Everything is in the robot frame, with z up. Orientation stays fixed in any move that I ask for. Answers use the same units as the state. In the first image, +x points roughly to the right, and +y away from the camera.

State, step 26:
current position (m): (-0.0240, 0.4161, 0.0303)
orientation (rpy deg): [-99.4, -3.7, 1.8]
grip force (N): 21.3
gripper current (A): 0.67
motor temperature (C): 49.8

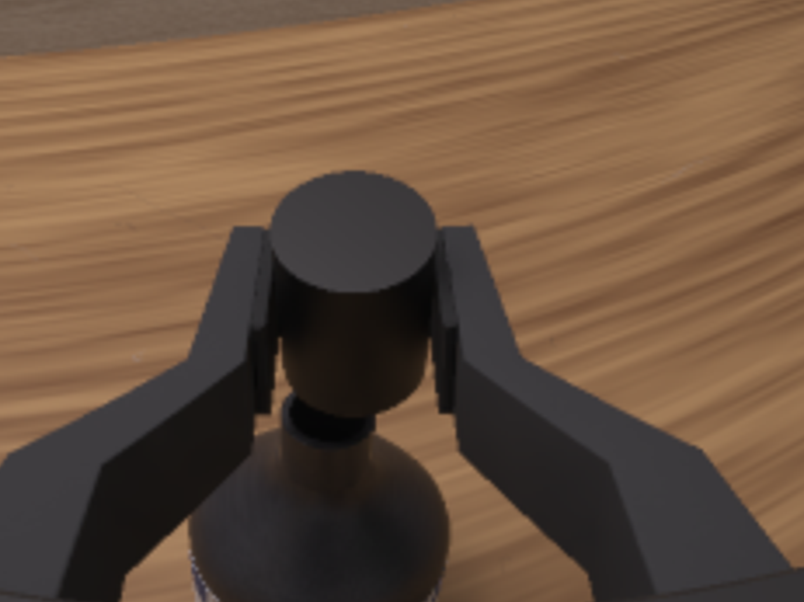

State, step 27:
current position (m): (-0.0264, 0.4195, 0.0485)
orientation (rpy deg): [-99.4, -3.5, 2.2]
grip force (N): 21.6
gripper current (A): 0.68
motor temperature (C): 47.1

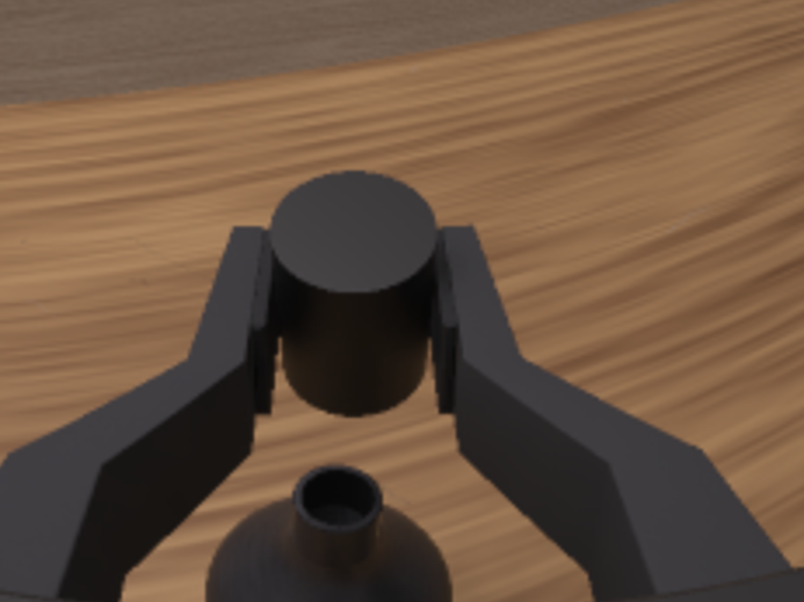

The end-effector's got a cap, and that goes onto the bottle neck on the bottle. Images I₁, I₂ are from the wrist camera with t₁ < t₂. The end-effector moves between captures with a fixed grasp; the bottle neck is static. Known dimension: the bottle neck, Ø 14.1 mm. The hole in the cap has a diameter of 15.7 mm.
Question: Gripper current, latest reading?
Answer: 0.68 A
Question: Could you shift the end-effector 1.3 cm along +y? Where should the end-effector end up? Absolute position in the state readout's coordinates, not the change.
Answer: (-0.0264, 0.4325, 0.0485)
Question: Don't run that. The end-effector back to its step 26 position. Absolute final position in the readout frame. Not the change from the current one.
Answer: (-0.0240, 0.4161, 0.0303)
